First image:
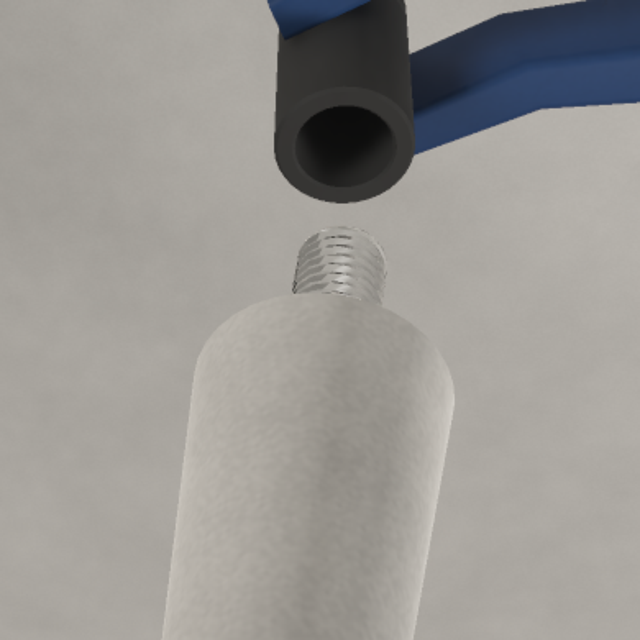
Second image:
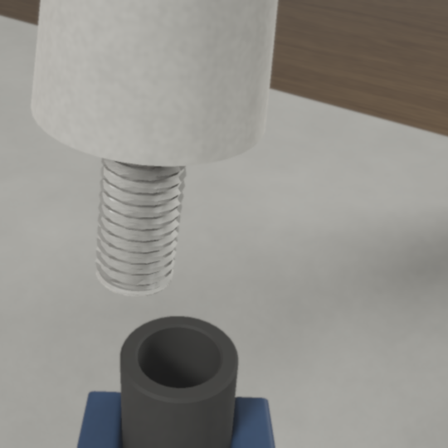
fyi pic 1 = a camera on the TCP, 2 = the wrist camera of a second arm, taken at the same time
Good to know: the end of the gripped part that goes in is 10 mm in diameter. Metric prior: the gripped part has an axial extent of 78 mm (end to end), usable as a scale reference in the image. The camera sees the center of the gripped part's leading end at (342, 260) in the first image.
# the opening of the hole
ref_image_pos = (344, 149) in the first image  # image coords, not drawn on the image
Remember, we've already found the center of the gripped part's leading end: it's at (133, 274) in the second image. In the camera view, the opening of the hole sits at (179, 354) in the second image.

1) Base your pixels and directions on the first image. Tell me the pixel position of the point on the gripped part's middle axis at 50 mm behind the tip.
(290, 609)
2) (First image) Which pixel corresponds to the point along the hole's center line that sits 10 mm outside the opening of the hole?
(345, 204)
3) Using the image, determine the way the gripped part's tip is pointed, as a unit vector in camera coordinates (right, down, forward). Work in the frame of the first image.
[0.17, -0.69, 0.71]
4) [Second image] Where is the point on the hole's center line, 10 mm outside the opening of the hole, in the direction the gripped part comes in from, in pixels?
(180, 298)
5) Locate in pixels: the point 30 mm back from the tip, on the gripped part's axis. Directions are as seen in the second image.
(155, 44)
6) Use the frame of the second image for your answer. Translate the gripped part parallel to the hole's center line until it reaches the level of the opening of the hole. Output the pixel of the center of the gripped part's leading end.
(135, 339)
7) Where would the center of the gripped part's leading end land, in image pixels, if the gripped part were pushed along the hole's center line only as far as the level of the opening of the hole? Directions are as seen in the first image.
(341, 196)
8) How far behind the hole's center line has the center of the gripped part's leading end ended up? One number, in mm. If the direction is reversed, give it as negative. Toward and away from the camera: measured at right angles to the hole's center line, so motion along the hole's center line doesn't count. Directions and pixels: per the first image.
6.5
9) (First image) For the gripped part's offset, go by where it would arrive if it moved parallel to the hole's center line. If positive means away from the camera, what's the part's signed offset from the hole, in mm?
+6.5 mm
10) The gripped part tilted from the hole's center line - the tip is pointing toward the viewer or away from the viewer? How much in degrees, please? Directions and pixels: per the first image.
Away, 3°
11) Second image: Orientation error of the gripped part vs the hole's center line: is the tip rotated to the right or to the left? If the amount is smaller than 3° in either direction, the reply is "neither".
Left
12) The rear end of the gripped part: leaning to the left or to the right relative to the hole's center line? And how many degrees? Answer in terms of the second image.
Right, 5°
